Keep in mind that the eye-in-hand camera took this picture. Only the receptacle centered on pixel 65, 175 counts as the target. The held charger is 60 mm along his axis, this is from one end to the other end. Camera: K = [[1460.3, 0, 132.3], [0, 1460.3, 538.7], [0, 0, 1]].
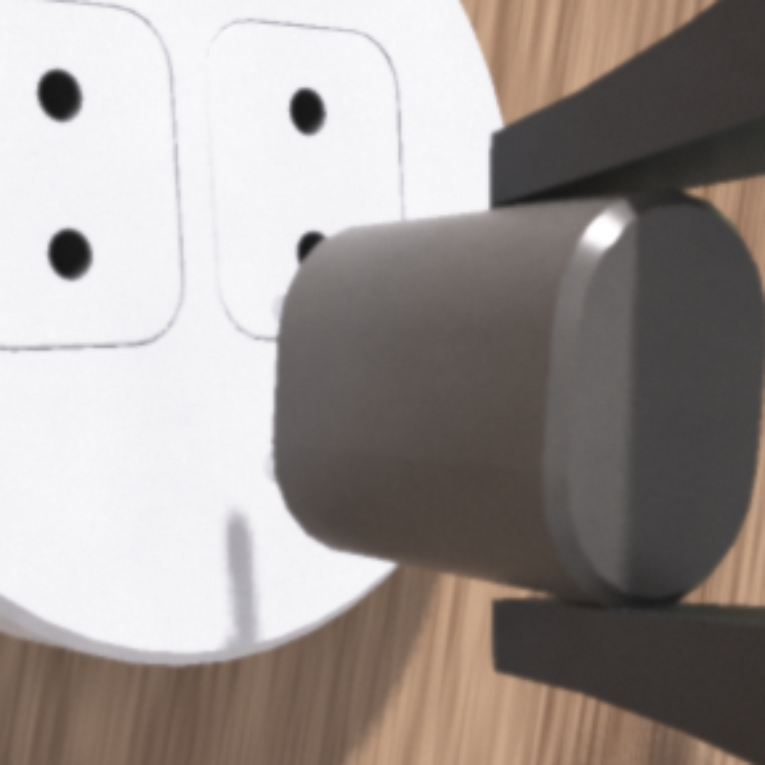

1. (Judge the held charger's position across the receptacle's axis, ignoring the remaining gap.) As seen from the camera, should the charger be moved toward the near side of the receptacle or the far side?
near

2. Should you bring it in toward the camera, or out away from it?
In toward the camera

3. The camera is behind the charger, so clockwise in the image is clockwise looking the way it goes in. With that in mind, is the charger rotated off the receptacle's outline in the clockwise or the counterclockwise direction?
It's rotated off in the clockwise direction.

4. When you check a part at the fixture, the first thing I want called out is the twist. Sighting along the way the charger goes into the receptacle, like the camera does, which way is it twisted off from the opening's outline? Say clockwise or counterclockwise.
clockwise

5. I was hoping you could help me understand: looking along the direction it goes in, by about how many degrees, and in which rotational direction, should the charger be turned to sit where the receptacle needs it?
5° counterclockwise

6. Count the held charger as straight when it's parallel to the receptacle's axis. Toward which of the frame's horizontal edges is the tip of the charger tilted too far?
Toward the top edge

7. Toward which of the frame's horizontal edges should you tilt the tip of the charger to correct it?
Toward the bottom edge

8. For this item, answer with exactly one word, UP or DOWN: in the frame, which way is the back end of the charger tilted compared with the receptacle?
DOWN

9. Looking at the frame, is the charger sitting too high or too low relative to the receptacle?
Too low

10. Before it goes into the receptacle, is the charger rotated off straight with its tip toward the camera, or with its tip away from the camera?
It's rotated with its tip away from the camera.
